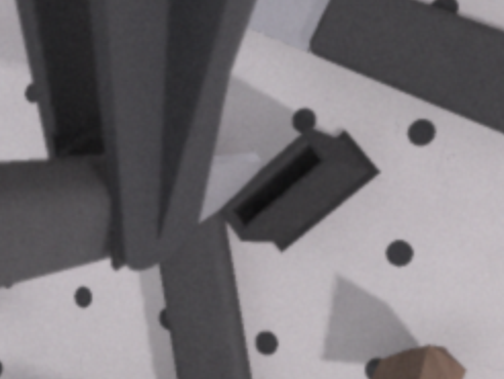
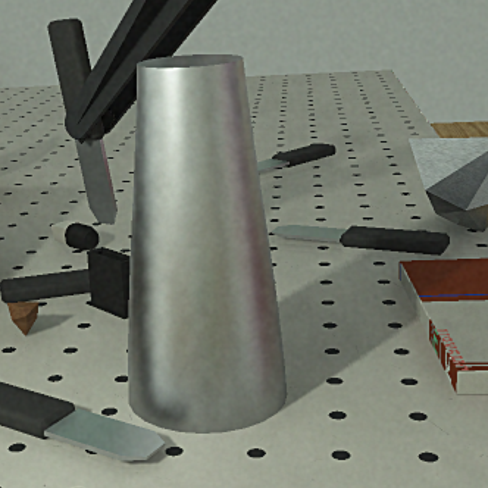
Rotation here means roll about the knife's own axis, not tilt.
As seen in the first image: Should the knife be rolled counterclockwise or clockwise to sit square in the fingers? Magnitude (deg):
8° counterclockwise
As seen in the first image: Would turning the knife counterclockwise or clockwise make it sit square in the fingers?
Counterclockwise
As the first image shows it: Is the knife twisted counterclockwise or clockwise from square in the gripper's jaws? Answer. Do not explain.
Clockwise
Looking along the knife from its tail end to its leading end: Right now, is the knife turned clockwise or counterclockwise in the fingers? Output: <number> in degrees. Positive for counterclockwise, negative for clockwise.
-8
